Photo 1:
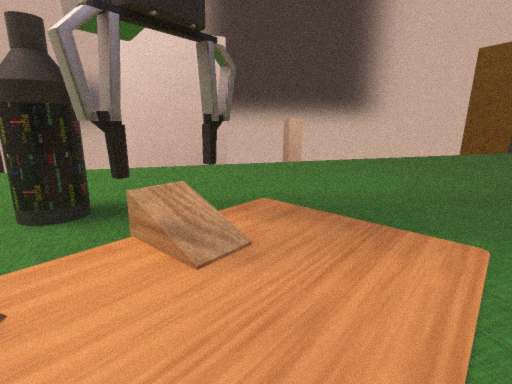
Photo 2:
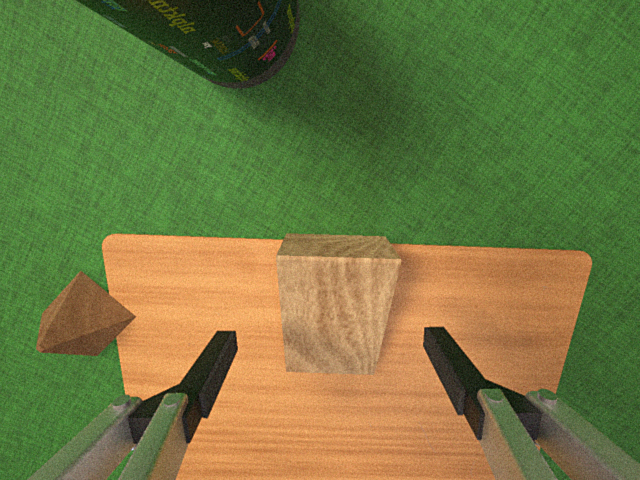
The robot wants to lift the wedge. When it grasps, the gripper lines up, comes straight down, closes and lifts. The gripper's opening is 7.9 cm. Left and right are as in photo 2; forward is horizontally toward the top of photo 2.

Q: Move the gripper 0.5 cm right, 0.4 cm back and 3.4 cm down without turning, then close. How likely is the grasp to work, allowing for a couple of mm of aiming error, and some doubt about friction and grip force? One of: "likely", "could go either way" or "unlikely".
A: could go either way
